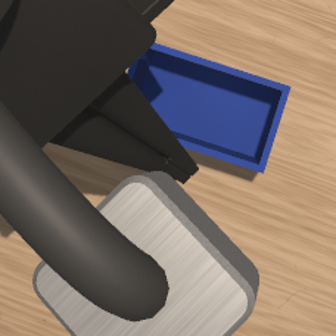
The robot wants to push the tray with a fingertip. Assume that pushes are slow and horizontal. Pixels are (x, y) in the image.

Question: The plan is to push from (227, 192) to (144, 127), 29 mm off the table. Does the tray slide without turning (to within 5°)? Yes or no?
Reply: No
